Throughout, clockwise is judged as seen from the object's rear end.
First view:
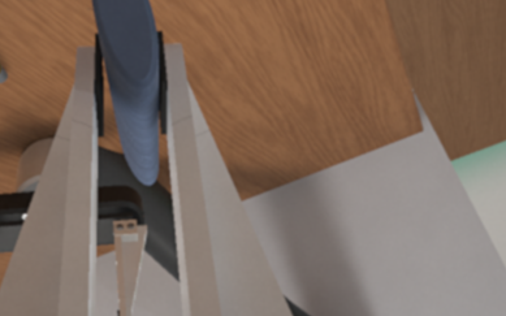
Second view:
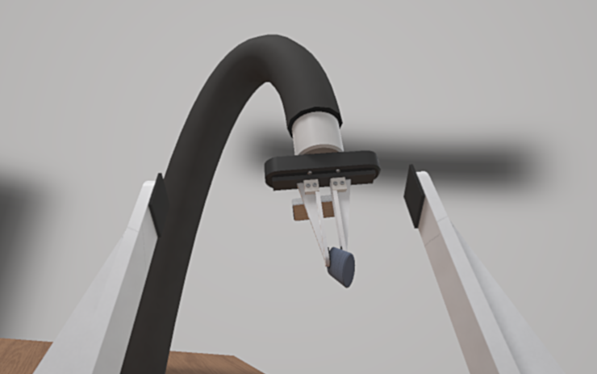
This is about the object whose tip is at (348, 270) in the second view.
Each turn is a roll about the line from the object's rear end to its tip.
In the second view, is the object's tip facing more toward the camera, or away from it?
Toward

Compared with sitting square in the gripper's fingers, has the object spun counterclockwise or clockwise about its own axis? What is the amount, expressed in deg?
12.5° counterclockwise

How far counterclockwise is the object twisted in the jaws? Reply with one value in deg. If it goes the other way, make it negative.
+12.5
